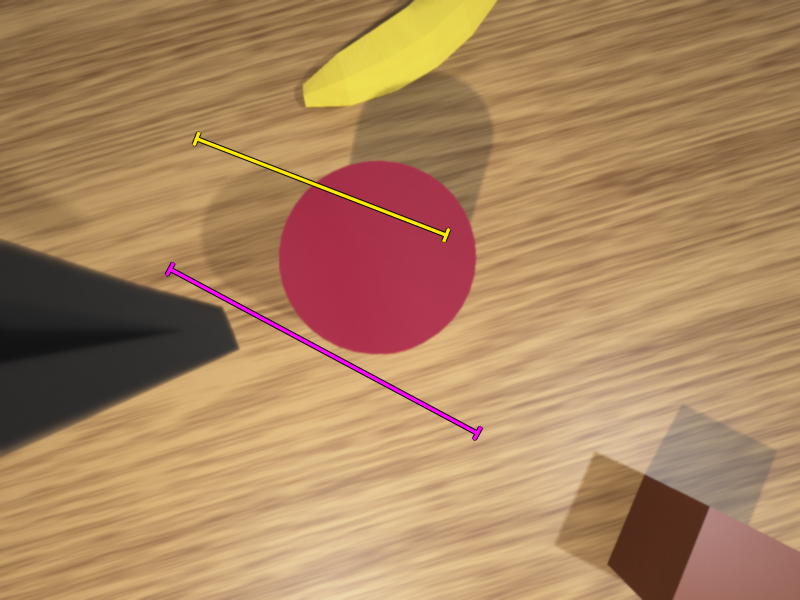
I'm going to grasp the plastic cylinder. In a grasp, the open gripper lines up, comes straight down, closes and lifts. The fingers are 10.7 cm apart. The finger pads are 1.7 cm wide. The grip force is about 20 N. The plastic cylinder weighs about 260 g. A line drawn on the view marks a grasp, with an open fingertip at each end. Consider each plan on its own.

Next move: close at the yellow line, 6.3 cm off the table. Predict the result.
A finger hits the plastic cylinder on the way in.

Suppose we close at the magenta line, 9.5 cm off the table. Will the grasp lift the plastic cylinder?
No.
